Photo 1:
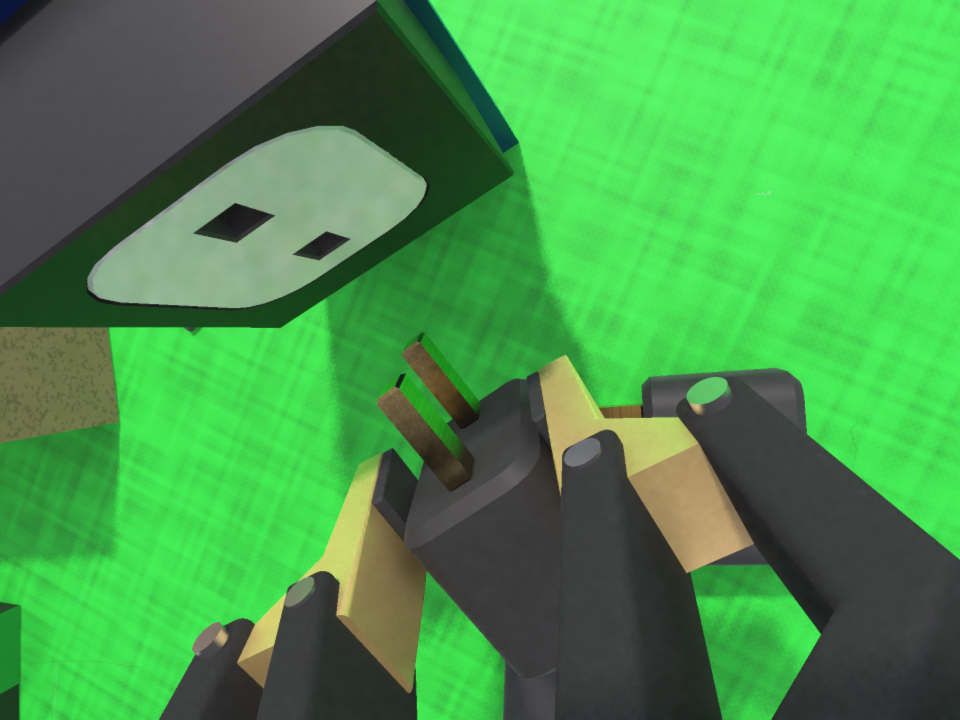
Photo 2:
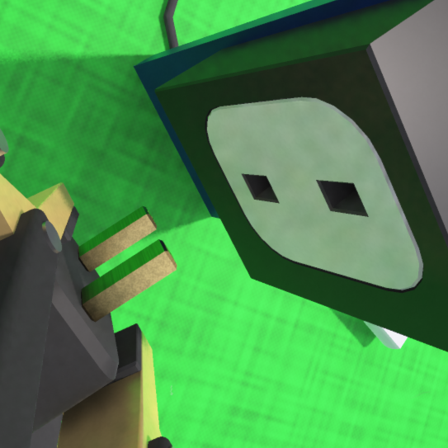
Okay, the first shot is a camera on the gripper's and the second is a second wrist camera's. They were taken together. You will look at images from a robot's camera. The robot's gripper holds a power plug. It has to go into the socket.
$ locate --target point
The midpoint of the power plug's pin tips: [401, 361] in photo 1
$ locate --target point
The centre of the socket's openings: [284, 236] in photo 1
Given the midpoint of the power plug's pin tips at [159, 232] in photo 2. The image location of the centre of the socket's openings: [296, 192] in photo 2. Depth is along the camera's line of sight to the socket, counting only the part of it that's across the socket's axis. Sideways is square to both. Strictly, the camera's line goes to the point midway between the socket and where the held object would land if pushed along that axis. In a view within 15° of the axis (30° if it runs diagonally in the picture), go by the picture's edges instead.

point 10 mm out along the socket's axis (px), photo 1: [321, 302]
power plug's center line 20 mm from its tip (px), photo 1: [478, 456]
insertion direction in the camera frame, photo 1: [-0.50, -0.87, 0.07]
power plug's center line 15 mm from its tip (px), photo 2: [94, 274]
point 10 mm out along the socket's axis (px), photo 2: [255, 223]
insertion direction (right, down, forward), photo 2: [0.78, -0.51, 0.36]
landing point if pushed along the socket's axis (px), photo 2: [232, 180]
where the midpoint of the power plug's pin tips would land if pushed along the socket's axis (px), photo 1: [342, 256]
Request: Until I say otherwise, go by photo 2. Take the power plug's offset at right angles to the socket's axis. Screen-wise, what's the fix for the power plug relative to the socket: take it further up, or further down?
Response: Take it further down on the screen.
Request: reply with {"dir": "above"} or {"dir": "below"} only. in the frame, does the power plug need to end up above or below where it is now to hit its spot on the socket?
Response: {"dir": "below"}
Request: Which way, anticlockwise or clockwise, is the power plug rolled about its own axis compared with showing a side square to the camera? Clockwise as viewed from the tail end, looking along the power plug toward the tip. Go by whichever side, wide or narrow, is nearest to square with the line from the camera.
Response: clockwise
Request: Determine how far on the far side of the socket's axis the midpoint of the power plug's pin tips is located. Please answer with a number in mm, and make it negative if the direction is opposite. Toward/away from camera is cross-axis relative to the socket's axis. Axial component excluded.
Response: 17.9
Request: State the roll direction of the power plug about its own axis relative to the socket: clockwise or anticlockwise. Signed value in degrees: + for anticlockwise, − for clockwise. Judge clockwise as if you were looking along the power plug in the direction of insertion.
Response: 0
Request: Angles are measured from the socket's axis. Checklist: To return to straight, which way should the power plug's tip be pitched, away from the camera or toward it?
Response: The tip should be pitched 18° away from the camera.
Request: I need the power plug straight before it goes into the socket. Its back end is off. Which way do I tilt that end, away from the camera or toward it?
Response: Toward the camera.
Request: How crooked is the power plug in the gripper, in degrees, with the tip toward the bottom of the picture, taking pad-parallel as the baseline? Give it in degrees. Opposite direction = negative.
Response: -6
